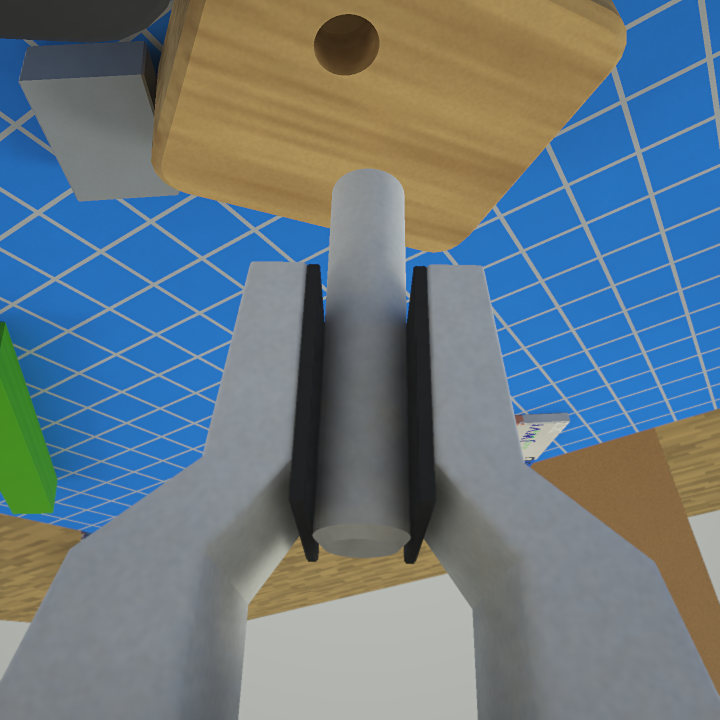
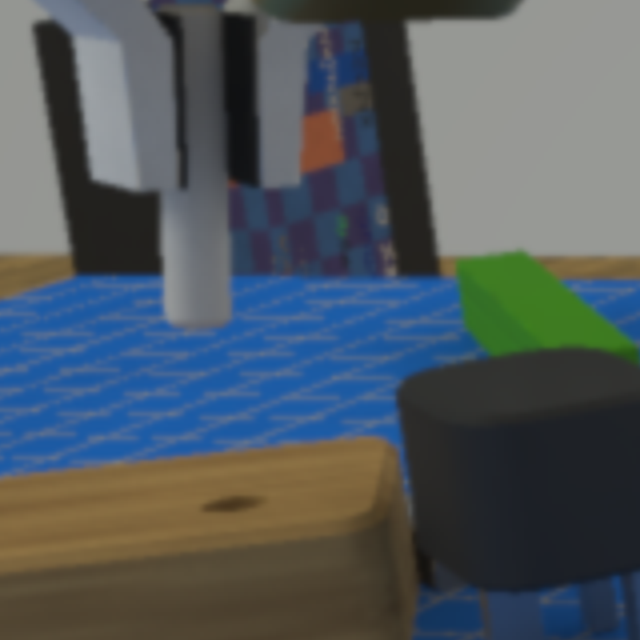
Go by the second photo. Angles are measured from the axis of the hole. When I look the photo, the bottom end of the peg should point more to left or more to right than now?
right
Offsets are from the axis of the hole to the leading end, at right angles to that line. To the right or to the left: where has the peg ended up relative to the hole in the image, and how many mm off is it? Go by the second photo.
To the left, 1.1 mm
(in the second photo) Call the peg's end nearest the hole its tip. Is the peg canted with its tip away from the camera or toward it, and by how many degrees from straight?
Tip toward the camera, 2.7°
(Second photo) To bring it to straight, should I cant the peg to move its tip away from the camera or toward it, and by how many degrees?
Tip away from the camera, 2.7°
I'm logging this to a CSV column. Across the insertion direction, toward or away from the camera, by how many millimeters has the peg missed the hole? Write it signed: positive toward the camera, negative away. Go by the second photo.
-2.6
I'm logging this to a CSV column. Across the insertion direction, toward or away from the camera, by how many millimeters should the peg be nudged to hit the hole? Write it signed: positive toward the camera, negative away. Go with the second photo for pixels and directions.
2.6
